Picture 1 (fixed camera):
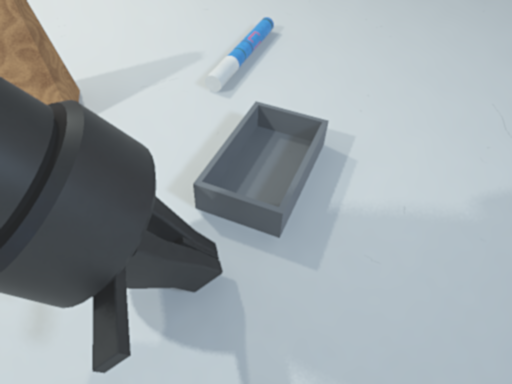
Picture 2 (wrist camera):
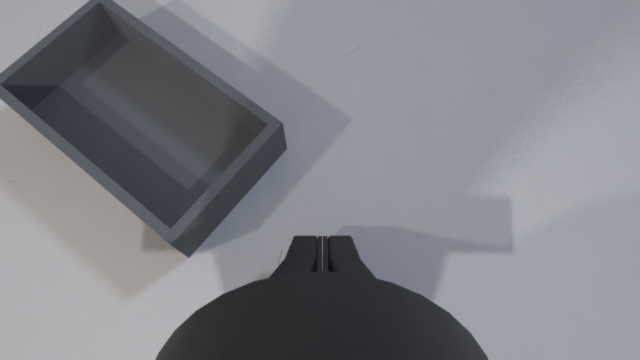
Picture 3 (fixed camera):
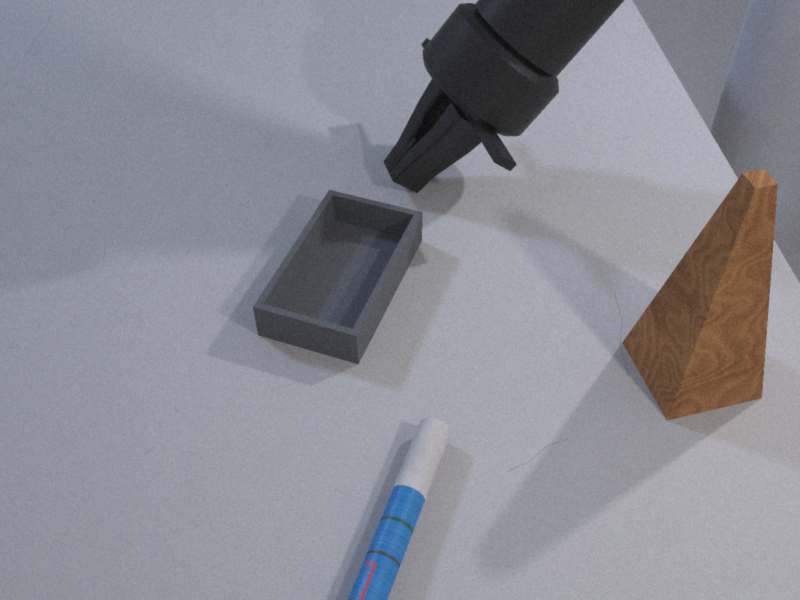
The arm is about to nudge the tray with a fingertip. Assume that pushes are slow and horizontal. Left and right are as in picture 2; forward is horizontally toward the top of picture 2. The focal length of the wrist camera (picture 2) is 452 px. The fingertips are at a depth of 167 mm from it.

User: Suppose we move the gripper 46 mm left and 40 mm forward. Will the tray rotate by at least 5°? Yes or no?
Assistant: No

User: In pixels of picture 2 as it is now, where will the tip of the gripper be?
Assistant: (208, 163)

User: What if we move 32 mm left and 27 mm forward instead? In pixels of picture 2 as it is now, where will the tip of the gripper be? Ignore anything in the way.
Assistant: (240, 194)
